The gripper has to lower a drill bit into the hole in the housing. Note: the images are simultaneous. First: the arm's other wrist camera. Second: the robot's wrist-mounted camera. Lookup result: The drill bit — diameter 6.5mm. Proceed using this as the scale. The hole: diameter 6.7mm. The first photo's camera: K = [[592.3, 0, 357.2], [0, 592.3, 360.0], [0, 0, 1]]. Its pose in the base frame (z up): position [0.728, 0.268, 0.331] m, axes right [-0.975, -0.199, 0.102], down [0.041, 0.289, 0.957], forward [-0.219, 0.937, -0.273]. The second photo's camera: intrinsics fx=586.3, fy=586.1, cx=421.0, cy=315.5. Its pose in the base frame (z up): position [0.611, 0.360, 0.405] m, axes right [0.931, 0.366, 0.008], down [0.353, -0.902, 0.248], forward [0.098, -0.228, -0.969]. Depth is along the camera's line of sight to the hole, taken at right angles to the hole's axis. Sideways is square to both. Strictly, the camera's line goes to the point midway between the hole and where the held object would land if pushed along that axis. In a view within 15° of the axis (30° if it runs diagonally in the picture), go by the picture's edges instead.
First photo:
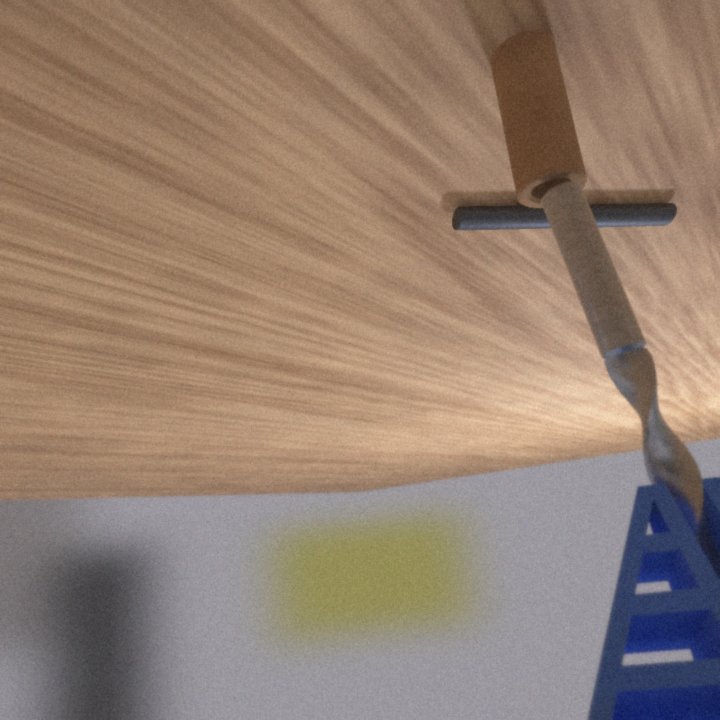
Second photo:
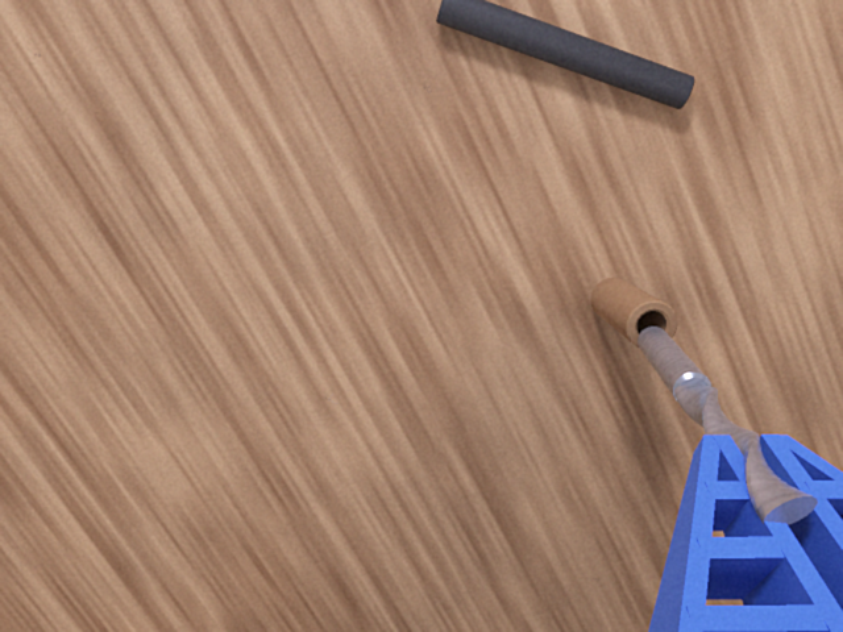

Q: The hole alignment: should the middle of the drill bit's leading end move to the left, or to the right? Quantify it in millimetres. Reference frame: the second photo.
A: 1 mm right
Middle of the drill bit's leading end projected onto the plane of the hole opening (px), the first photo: [557, 182]
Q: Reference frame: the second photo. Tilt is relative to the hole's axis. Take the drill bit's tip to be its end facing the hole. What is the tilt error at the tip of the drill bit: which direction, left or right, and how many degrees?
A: Right, 7.8°
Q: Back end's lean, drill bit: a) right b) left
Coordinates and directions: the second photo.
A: b
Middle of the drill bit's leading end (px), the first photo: [559, 191]
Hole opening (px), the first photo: [551, 191]
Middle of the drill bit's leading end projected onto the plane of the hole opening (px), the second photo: [649, 337]
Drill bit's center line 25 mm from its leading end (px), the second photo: [686, 382]
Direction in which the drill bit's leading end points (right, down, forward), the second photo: [0.13, -0.27, 0.95]
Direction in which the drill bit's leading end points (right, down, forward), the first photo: [-0.23, -0.92, 0.31]
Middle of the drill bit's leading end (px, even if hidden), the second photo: [652, 339]
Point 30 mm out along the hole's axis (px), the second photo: [719, 371]
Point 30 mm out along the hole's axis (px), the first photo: [588, 360]
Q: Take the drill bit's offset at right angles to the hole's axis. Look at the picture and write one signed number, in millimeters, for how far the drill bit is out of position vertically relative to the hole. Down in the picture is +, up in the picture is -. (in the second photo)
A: +3 mm
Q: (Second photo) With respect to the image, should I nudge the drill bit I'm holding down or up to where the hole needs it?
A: up
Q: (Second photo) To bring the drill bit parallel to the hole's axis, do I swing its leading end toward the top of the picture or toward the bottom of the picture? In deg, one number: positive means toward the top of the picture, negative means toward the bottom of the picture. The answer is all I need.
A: -1.4
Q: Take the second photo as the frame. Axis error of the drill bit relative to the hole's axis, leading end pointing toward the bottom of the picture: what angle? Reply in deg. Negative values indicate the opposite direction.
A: -1.4
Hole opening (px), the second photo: [652, 326]
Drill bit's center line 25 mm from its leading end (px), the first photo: [615, 329]
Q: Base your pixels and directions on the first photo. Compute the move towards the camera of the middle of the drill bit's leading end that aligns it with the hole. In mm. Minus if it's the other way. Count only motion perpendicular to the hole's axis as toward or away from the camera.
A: -2
